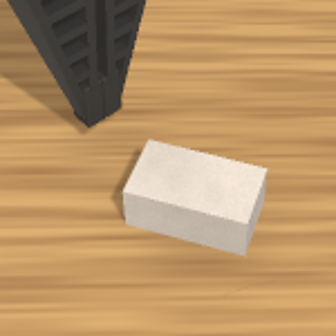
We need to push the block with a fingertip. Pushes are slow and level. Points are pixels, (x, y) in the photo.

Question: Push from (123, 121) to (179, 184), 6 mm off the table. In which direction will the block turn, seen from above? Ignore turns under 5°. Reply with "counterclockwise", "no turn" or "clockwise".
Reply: counterclockwise
